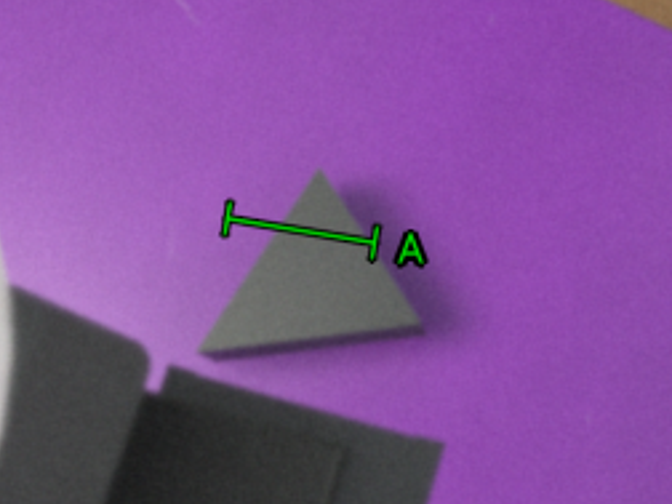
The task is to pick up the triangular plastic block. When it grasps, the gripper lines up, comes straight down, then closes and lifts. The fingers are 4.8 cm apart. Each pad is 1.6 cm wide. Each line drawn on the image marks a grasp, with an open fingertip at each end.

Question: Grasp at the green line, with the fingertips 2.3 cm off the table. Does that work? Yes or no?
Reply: No
